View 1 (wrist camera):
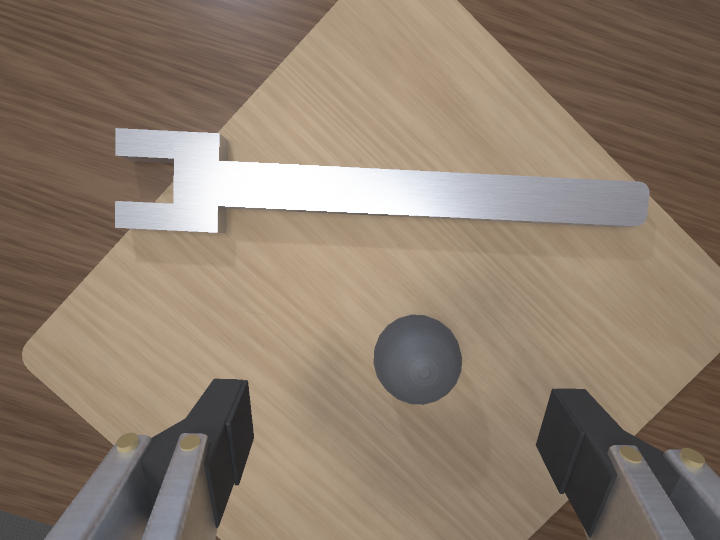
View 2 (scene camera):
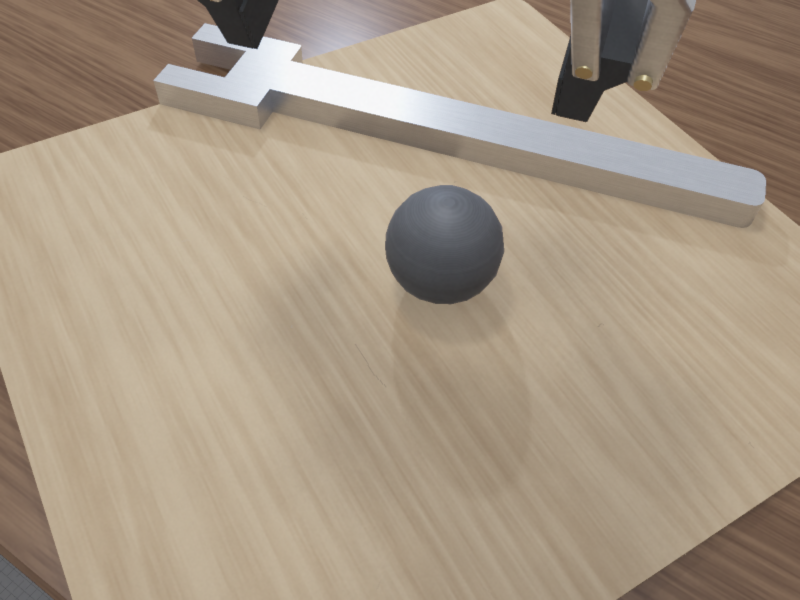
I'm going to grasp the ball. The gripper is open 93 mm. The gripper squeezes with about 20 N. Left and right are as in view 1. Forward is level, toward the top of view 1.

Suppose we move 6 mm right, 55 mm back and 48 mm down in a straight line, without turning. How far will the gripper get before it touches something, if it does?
All the way
